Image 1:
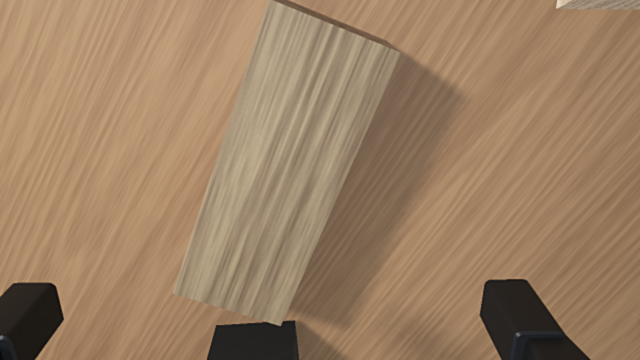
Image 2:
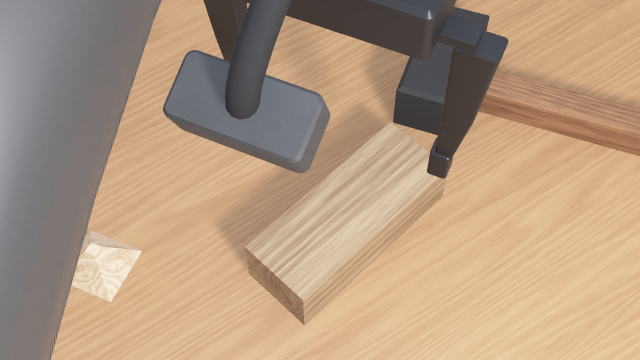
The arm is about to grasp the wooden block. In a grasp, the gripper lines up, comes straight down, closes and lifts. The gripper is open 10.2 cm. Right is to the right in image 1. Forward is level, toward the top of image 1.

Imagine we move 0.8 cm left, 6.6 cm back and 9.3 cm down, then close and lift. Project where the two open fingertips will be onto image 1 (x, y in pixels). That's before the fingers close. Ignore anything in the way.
(165, 297) and (383, 296)

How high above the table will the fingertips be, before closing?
2.5 cm

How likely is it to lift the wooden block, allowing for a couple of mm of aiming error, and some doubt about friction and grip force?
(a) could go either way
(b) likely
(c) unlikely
c

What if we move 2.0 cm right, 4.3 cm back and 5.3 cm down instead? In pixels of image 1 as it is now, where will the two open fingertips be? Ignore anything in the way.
(205, 311) and (475, 309)

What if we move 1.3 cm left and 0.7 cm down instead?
(23, 285) and (422, 282)

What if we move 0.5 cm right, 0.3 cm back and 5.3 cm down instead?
(151, 215) and (446, 213)

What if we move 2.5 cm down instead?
(102, 248) and (453, 246)
